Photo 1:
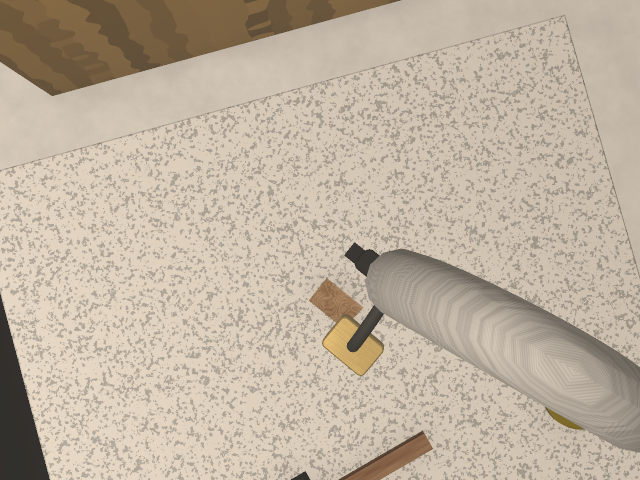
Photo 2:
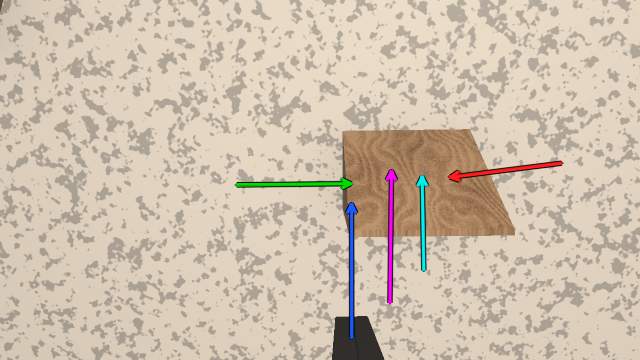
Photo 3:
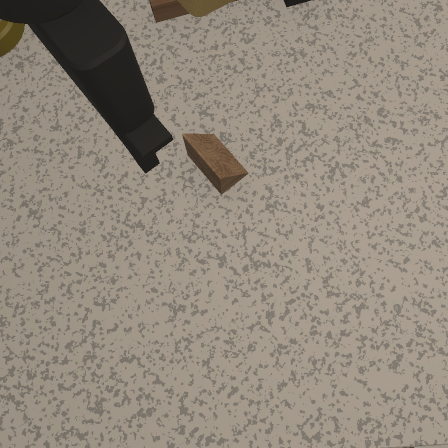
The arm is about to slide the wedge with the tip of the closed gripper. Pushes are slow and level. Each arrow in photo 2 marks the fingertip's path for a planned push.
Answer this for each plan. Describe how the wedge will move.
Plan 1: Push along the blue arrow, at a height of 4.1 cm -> It slides, and turns clockwise by about 25° (seen from above).
